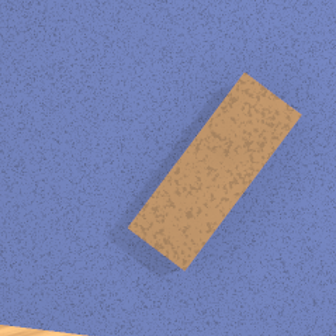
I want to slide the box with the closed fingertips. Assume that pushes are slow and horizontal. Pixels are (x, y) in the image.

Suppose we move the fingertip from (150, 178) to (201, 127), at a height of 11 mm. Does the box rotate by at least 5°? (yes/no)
no
